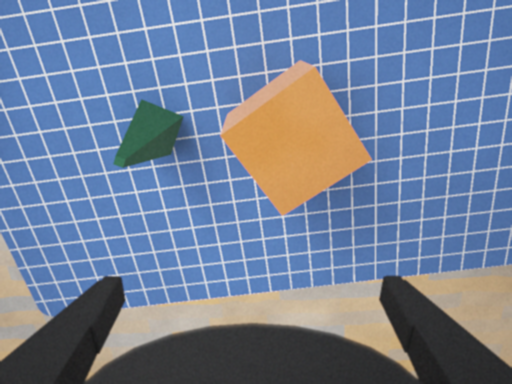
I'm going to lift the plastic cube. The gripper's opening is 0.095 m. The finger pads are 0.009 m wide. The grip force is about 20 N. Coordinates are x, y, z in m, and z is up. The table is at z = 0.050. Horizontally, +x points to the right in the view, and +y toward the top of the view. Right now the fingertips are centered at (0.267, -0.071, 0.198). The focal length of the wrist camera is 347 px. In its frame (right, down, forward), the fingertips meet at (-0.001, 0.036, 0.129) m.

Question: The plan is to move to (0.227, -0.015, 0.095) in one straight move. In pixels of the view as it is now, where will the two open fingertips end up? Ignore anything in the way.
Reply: (100, 94) and (264, 95)

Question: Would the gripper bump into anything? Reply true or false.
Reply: true

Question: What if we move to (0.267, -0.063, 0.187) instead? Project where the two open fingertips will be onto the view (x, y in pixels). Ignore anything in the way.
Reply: (130, 252) and (374, 252)

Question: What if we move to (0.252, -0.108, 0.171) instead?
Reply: (122, 314) and (319, 314)
